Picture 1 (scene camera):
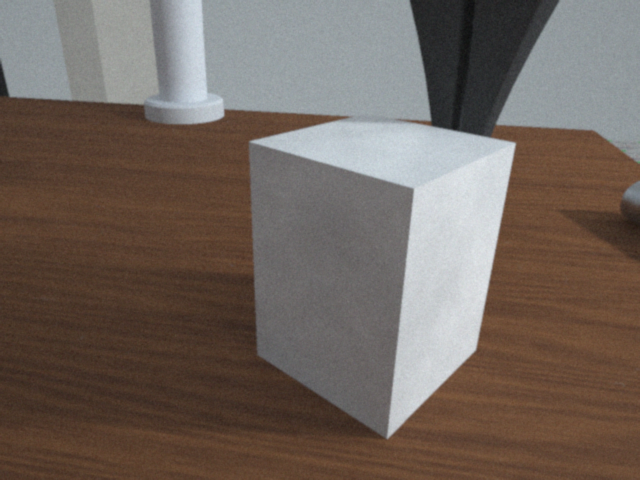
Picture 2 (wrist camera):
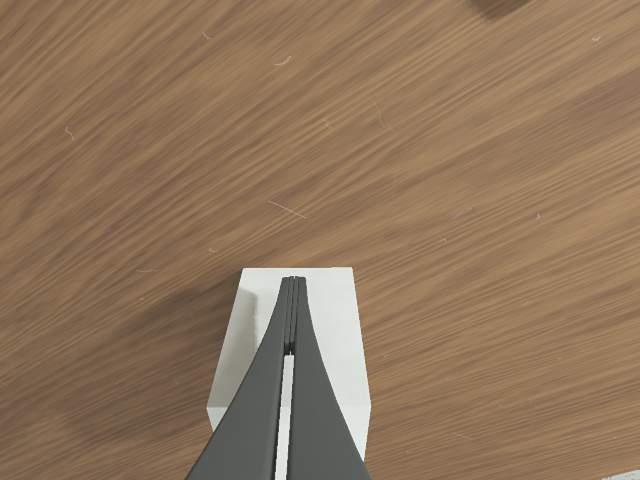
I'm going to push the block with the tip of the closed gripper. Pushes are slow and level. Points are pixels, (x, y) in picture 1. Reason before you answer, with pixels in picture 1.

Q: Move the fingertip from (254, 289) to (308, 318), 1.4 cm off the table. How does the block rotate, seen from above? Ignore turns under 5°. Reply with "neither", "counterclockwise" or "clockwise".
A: Center of mass: (375, 257)
Looking along the push, its line passes 1.5 cm right of the center of mass.
Pushing on the right turns it counterclockwise.
Answer: counterclockwise
